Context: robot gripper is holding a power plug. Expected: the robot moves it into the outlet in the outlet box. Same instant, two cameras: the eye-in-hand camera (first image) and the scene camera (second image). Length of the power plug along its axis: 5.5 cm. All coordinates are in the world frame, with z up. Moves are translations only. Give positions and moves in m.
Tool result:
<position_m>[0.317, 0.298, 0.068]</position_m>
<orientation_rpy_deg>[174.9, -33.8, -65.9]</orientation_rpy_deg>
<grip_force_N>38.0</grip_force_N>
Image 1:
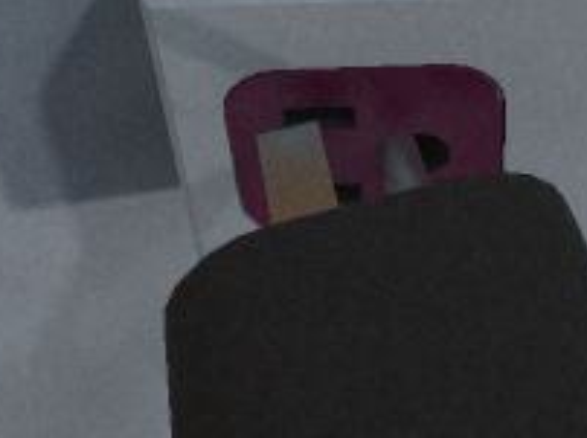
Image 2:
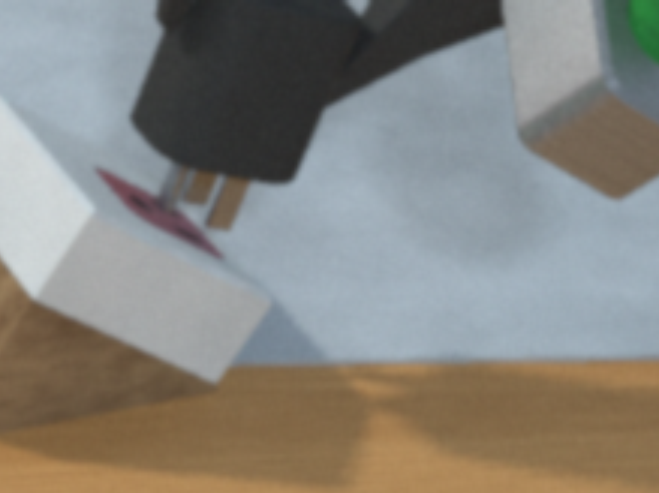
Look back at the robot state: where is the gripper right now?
[0.317, 0.298, 0.068]
